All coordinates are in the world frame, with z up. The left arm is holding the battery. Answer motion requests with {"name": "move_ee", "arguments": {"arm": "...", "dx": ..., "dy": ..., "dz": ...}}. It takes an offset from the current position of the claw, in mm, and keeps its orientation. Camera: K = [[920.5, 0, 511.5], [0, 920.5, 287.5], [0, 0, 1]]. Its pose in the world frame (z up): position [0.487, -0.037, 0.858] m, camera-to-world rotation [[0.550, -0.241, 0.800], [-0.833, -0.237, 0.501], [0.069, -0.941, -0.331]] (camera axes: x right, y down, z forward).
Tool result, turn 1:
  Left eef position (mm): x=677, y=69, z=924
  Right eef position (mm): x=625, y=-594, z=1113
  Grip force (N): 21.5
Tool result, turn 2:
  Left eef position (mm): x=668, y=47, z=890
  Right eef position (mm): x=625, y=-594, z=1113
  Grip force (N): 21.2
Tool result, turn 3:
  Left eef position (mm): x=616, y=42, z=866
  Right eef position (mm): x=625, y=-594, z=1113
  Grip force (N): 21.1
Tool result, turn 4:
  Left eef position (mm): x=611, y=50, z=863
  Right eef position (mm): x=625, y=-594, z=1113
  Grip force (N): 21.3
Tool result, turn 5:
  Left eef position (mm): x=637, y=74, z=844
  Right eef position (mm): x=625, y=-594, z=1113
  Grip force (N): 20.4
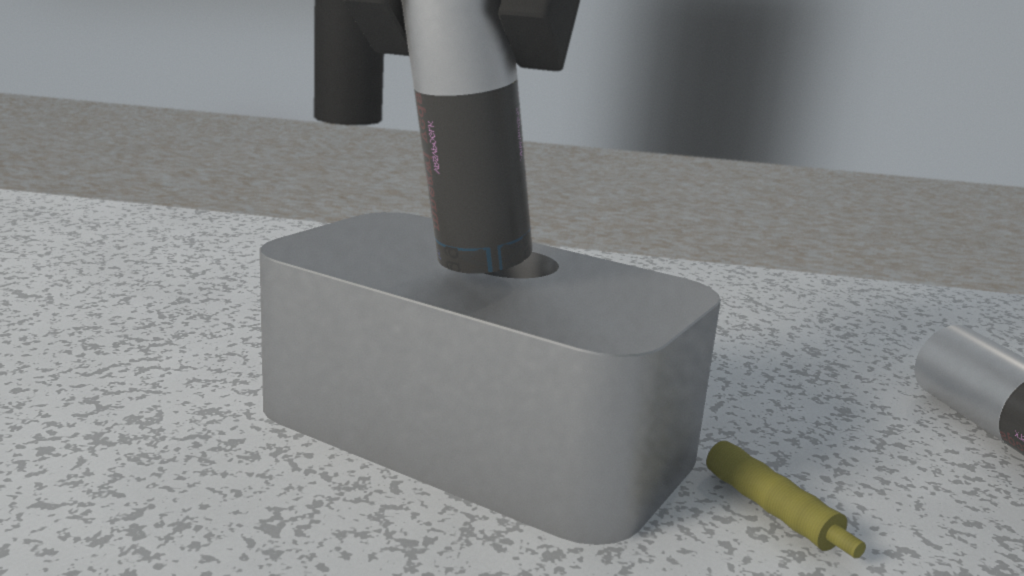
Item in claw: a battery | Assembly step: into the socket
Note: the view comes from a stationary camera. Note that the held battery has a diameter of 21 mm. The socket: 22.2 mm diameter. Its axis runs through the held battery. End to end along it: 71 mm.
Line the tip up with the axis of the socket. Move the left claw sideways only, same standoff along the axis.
{"name": "move_ee", "arguments": {"arm": "left", "dx": 12, "dy": 1, "dz": 0}}

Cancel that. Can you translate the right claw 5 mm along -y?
{"name": "move_ee", "arguments": {"arm": "right", "dx": 0, "dy": -5, "dz": 0}}
